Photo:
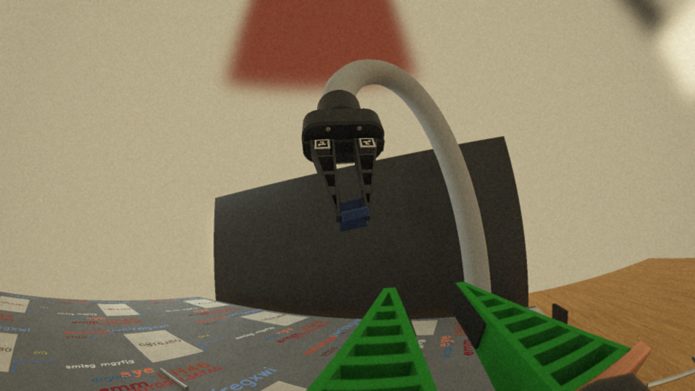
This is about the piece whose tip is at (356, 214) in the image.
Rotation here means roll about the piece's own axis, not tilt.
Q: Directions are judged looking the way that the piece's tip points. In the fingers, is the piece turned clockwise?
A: Yes
